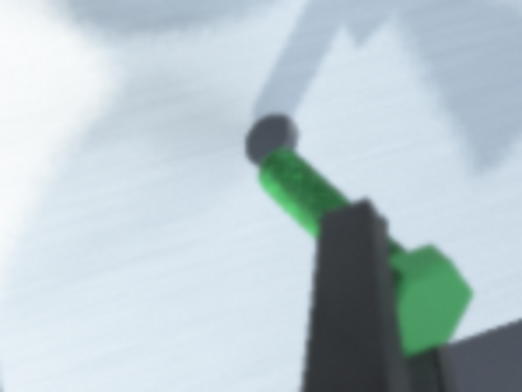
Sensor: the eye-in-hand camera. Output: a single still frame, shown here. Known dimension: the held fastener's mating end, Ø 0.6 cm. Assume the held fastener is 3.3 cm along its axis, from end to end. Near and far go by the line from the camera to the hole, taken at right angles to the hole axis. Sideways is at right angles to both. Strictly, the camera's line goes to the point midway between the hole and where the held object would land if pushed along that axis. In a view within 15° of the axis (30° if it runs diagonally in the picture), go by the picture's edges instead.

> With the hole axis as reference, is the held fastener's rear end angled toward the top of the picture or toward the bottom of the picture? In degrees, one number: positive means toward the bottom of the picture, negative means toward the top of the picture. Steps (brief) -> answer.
Tip at (279, 170)
30 mm back along its center line: (413, 294)
If it were straight, that would be at (413, 294)
The difference has a component of 0.0 px toward the bottom of the picture
At about 10.07 px/mm, that's 0.0 / 10.07 = 0.0 mm
Its rear end leans asin(0.0 / 30) = 0° that way
=> 0

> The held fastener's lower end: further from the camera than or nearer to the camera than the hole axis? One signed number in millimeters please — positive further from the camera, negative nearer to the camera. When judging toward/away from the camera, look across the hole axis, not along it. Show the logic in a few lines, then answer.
Tip at (279, 170), hole at (272, 141)
Gap along the axis ≈ 6.6 mm
Pushed straight in, it lands at (254, 147)
Its miss has a component of 8.6 px nearer to the camera
Scale that way ≈ 6.76 px/mm
Offset = 8.6 / 6.76 = 1.3 mm
=> -1.3

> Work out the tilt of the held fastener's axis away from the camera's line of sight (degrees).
37°

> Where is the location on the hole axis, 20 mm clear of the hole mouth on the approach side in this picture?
(352, 213)

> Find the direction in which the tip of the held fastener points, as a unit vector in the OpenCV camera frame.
[-0.45, -0.37, 0.82]

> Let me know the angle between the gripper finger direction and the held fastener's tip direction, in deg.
30°

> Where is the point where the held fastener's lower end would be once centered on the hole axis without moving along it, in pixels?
(297, 163)
